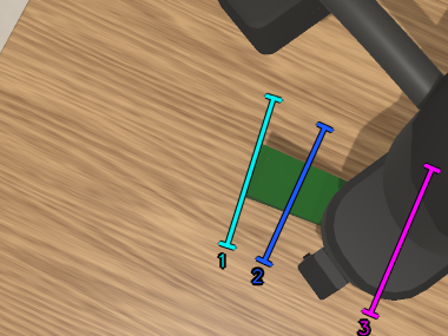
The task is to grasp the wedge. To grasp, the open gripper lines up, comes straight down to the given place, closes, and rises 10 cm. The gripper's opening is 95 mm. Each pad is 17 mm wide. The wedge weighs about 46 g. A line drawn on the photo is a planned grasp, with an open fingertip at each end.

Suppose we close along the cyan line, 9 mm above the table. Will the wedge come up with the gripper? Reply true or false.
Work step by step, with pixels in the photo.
Open fingertips: [227, 245] and [273, 98]
Way in: clear.
The fingers overlap it by 28 mm from their tips.
Width at the pads: 30 mm
Once gripped, the pads press on it head-on.
Weight: about 46 g
Center of mass: [298, 189], 28 mm horizontally from the middle of where it's gripped
The pads can hold that.
Answer: true
